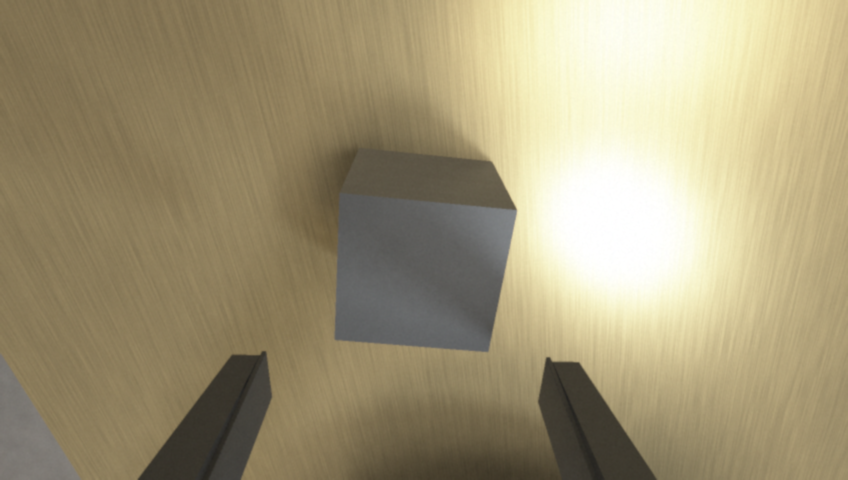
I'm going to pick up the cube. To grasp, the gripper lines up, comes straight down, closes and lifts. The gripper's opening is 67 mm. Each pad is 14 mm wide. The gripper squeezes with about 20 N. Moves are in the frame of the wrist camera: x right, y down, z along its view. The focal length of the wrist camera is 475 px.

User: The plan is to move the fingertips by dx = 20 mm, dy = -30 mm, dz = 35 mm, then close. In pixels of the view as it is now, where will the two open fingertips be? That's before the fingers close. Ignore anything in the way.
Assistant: [368, 248] and [576, 254]

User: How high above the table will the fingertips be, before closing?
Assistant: 15 mm

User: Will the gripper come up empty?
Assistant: Yes
